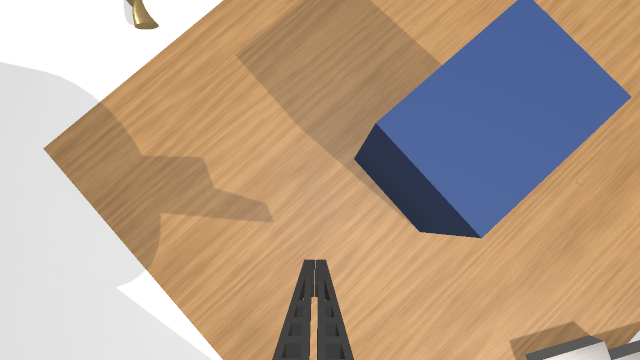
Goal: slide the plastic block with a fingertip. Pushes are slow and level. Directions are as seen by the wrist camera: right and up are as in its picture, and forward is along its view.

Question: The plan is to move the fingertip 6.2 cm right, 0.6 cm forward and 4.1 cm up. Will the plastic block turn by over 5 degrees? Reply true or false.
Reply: true
